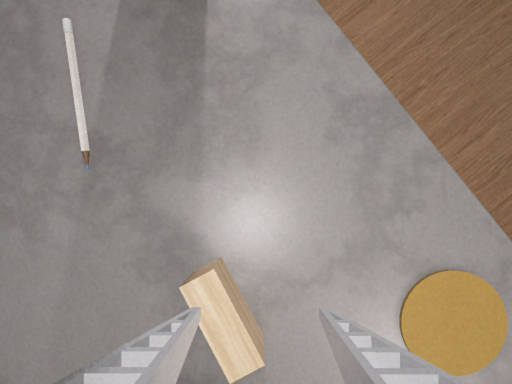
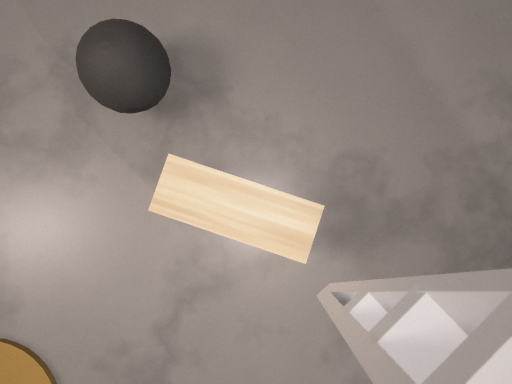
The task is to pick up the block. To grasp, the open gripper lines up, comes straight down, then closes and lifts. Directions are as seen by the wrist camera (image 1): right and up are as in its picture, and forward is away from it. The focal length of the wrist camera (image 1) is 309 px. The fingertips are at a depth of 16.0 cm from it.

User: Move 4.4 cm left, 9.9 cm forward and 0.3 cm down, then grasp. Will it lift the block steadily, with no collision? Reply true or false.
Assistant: false

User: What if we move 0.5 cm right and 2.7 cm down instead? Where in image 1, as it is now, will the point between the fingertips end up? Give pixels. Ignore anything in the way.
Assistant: (269, 364)

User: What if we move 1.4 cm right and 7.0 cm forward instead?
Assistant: (277, 275)

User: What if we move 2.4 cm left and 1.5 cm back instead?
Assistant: (208, 324)

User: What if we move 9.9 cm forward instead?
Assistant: (258, 266)

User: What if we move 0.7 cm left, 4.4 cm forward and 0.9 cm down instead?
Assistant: (248, 300)

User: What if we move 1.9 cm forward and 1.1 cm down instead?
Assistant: (259, 318)

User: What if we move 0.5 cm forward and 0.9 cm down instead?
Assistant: (259, 325)

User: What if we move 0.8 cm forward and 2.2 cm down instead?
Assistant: (259, 347)
